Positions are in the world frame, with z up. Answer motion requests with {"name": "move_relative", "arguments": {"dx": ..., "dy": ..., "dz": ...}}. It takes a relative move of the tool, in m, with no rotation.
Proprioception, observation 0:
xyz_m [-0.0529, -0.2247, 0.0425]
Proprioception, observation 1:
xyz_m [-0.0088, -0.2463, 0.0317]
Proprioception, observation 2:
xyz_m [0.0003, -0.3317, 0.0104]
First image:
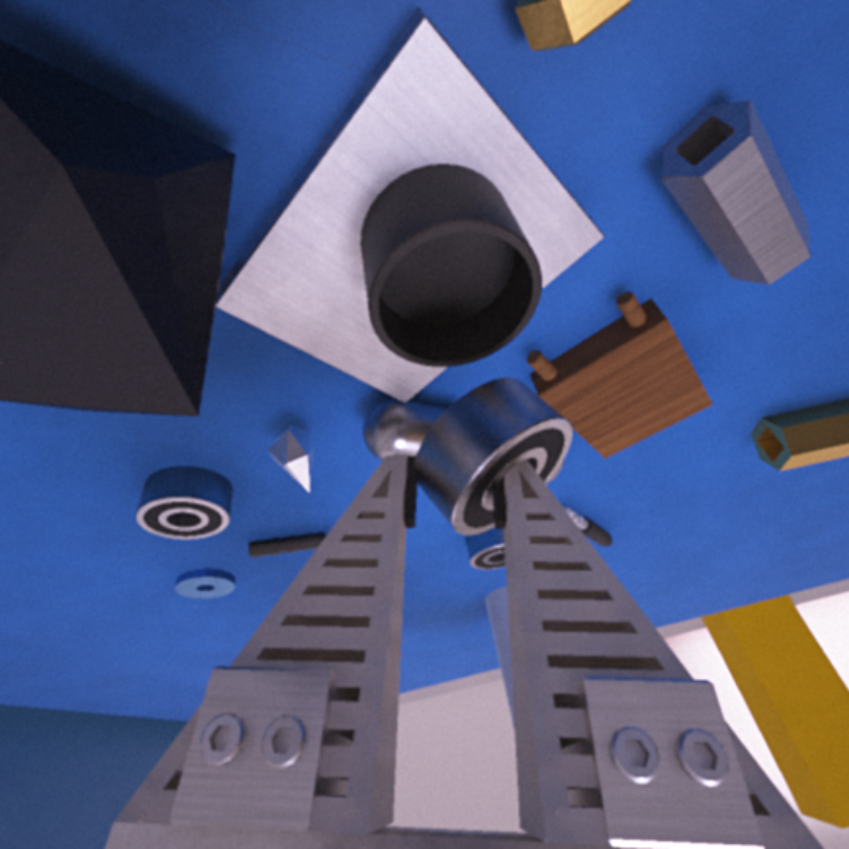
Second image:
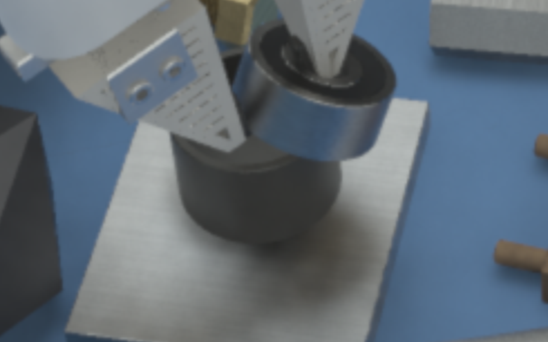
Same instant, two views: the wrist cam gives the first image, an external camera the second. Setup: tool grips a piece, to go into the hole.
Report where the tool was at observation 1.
[-0.0088, -0.2463, 0.0317]

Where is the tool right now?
[0.0003, -0.3317, 0.0104]

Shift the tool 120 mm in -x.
{"name": "move_relative", "arguments": {"dx": -0.1200, "dy": 0.0000, "dz": 0.0000}}
